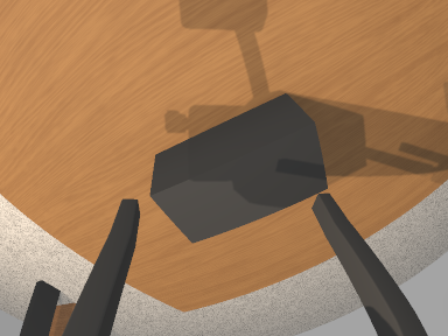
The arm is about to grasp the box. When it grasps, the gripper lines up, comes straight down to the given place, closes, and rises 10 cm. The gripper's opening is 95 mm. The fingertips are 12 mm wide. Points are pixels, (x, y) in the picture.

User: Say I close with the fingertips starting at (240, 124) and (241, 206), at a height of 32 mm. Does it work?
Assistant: Yes.
